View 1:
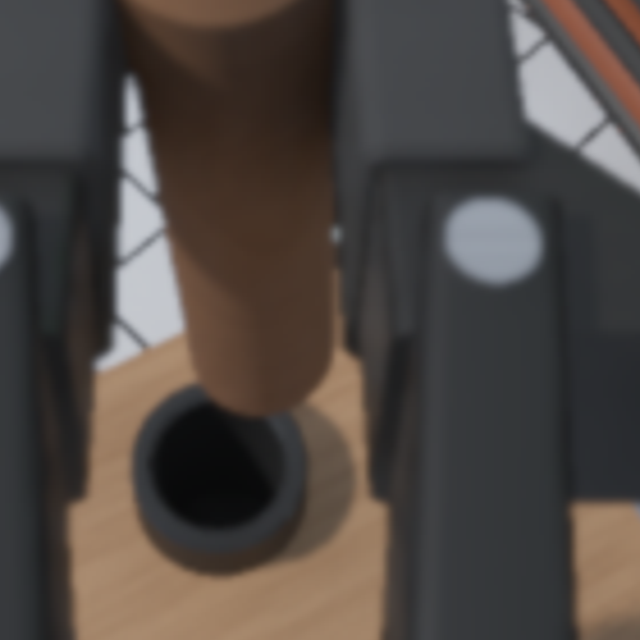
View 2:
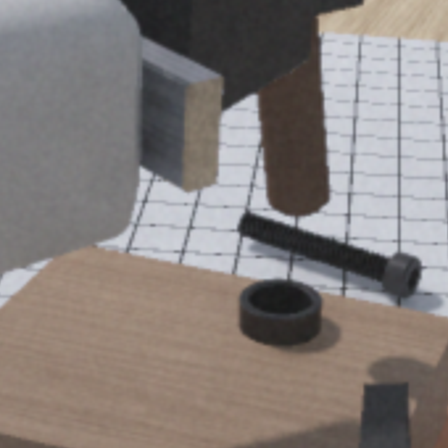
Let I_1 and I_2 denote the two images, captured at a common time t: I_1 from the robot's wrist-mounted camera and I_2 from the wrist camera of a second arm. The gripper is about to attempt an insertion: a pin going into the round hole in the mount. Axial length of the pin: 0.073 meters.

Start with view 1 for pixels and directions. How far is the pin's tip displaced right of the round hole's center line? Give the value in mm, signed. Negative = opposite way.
4.7
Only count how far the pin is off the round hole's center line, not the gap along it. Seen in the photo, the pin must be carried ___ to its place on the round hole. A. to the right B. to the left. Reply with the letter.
B
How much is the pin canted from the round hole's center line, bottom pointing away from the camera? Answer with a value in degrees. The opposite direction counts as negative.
7
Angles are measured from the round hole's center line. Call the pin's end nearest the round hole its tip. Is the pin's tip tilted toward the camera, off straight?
No.
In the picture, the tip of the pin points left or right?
right
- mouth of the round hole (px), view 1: (218, 460)
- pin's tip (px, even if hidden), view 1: (262, 349)
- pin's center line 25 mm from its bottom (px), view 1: (250, 241)
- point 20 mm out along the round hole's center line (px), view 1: (212, 372)
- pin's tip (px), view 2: (299, 206)
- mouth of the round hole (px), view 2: (280, 297)
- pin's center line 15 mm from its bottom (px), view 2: (294, 142)
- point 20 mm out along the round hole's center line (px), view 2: (283, 216)
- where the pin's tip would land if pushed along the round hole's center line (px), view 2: (295, 305)
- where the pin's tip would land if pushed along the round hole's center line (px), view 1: (264, 459)
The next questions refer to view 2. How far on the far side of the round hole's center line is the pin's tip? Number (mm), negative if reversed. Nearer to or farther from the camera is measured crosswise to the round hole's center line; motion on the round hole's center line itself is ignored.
-3.3
